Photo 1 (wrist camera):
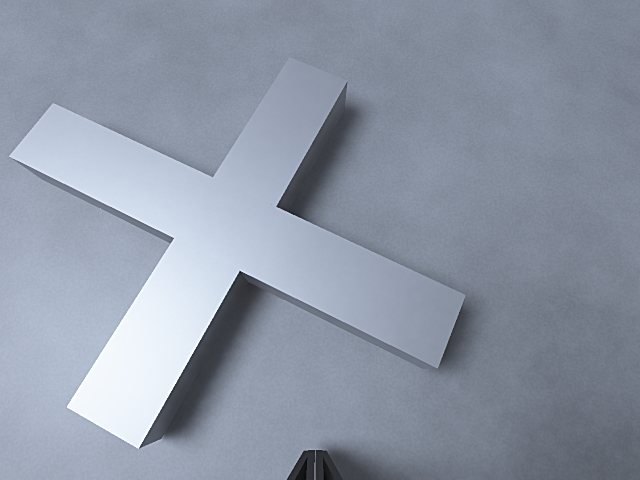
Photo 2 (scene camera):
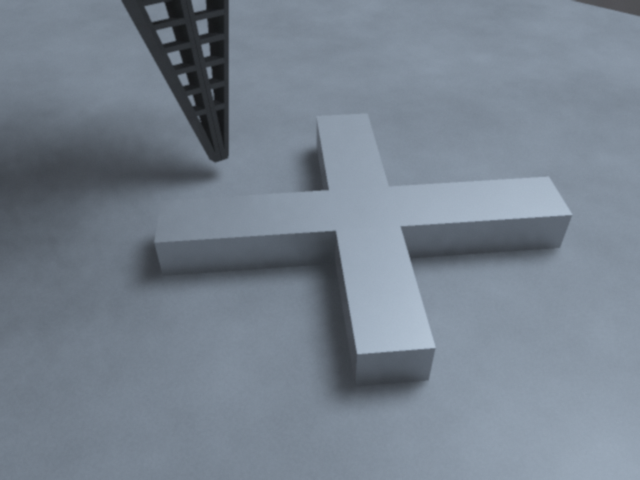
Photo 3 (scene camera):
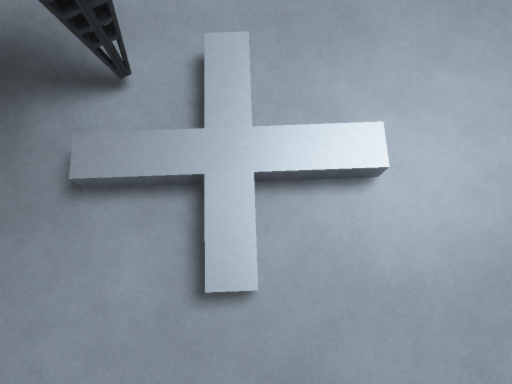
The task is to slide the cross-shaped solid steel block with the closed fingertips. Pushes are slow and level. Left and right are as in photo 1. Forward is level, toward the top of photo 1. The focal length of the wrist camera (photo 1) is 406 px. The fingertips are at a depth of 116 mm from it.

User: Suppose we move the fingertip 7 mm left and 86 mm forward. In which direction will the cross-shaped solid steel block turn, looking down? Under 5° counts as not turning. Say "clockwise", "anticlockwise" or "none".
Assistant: anticlockwise
